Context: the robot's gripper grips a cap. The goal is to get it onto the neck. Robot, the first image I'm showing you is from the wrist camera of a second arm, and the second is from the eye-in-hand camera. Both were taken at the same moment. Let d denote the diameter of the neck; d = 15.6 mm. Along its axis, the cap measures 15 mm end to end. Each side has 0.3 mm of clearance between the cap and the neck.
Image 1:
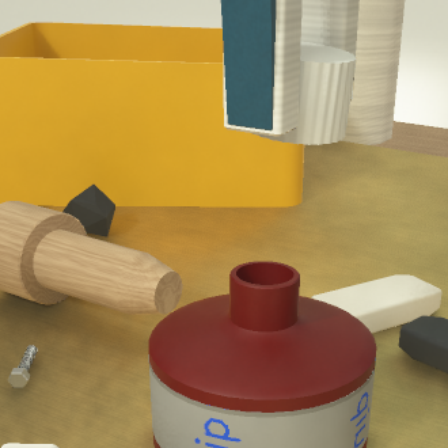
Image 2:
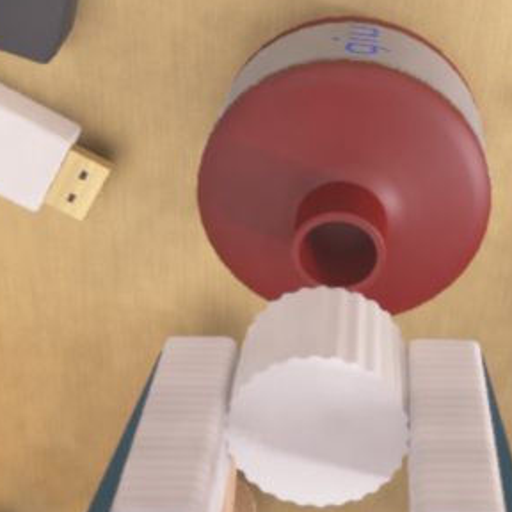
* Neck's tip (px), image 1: [265, 273]
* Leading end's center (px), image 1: [293, 128]
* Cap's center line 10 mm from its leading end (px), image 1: [299, 77]
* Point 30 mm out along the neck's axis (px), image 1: [268, 137]
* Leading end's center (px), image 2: [324, 357]
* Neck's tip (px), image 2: [337, 255]
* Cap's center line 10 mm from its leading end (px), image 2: [320, 406]
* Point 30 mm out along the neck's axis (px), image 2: [323, 379]
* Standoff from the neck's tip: 32.4 mm
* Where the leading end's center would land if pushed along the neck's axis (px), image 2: [339, 225]
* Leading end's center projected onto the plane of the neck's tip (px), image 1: [287, 278]
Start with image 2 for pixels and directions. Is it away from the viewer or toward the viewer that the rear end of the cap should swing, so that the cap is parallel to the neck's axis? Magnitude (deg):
5° away
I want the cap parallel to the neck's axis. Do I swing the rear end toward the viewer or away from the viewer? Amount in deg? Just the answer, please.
5° away
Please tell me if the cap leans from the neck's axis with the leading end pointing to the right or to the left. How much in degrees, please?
1° left
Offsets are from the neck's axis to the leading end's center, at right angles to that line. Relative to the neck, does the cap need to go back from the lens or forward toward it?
Back from the lens, 5.6 mm.
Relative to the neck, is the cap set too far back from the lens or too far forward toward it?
Too far forward toward the lens, 5.6 mm.
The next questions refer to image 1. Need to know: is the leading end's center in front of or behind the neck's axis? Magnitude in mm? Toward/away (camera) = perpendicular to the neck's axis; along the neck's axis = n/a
2.6 mm in front
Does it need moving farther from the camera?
Yes.
